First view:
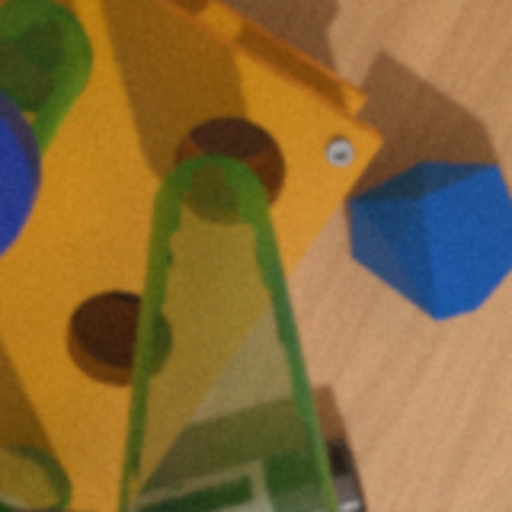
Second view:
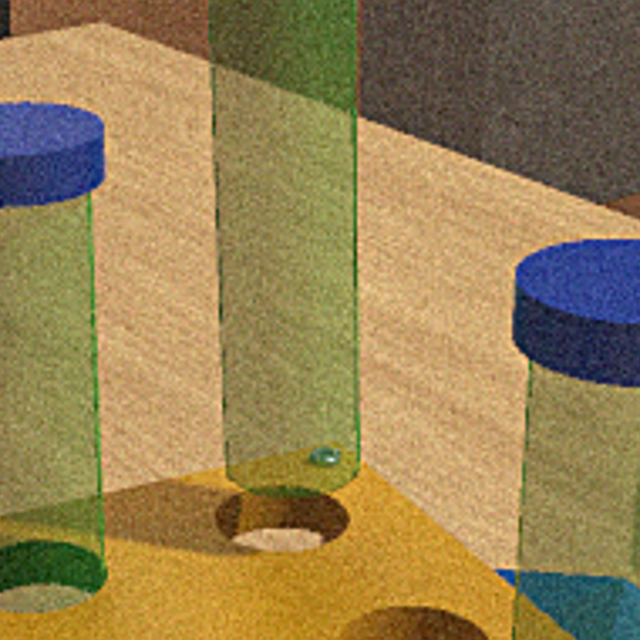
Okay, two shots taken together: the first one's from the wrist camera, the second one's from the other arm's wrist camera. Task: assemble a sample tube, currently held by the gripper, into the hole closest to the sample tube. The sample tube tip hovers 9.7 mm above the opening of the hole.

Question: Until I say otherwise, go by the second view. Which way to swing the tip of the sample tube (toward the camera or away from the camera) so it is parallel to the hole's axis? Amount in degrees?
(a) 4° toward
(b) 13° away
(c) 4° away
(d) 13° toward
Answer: c
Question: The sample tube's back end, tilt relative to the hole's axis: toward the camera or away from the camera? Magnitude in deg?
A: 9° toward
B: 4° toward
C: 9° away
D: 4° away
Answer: D
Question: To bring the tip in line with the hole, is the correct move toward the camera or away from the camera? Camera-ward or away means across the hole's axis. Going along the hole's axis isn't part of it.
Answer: Away
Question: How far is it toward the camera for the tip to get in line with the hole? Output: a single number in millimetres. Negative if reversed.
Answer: -4.3
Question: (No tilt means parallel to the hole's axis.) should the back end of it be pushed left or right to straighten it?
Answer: right
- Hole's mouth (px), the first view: (228, 171)
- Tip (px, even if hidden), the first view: (210, 209)
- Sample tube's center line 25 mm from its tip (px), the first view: (213, 257)
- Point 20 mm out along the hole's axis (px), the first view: (226, 210)
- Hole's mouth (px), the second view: (282, 517)
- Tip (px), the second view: (292, 473)
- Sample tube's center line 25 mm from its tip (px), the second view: (288, 313)
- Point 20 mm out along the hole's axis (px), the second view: (282, 398)
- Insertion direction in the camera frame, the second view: [0.01, 0.92, 0.40]
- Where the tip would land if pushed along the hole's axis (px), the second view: (292, 531)
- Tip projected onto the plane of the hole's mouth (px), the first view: (212, 190)
